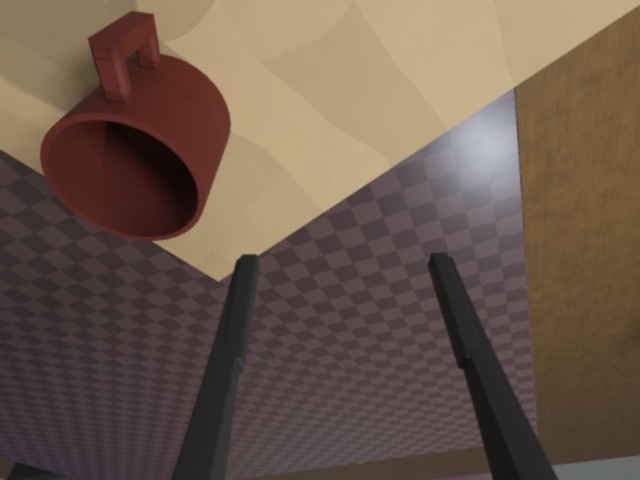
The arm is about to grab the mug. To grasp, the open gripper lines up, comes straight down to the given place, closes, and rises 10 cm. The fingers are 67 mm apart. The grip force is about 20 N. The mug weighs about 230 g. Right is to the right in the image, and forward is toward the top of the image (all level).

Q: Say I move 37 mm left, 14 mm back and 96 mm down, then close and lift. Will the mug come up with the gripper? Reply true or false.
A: false

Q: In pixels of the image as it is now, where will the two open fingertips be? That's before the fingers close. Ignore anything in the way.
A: (218, 161) and (328, 160)

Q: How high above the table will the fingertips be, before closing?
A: 58 mm
